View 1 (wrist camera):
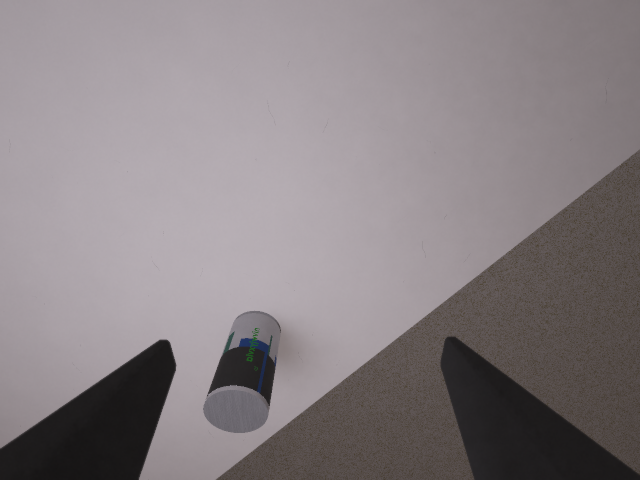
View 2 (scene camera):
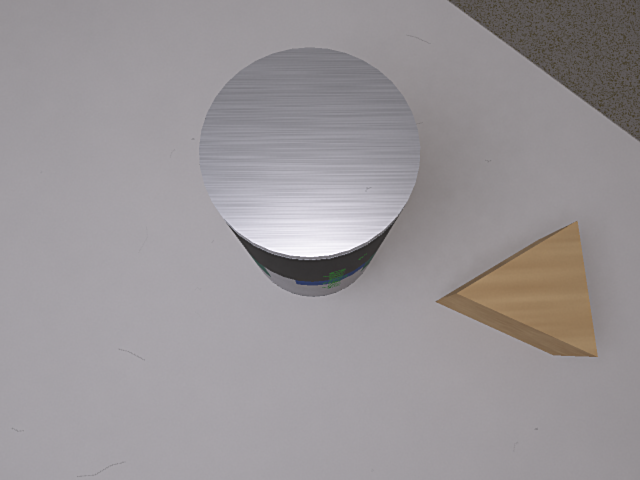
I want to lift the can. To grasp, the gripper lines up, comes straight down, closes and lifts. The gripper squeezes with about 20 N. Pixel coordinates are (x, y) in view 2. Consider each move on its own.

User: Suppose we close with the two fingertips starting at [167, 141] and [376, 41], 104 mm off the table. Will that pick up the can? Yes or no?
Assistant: No

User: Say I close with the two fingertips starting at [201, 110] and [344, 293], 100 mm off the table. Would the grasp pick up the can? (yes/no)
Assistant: yes

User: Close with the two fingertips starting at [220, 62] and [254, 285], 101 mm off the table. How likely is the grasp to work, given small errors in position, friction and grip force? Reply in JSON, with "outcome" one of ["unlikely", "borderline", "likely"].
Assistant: {"outcome": "borderline"}

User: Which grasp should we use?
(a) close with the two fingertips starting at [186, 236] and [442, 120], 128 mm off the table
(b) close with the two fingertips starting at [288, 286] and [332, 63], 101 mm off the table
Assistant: (b)

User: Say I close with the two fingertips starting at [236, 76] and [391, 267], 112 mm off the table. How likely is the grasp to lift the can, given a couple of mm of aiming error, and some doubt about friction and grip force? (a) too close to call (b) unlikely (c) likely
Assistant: c

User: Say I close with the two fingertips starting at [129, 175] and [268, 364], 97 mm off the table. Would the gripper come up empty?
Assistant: Yes.
